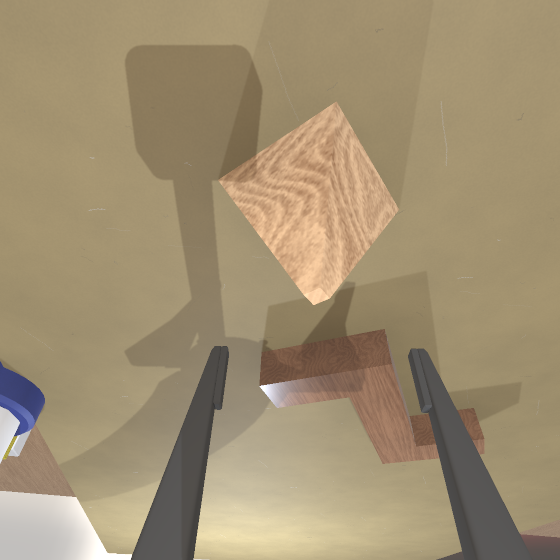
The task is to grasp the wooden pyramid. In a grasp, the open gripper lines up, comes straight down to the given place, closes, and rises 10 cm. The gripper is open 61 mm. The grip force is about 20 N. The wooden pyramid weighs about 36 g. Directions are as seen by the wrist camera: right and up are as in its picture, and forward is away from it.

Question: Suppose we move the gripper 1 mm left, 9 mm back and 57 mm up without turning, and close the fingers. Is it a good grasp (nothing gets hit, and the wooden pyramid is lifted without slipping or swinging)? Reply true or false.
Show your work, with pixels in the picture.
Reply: Open fingertips: (222, 174) and (416, 175)
Their height above the table: 26 mm
Way in: clear.
Between the pads: nothing. They close 2 mm to the side of it.
Answer: false
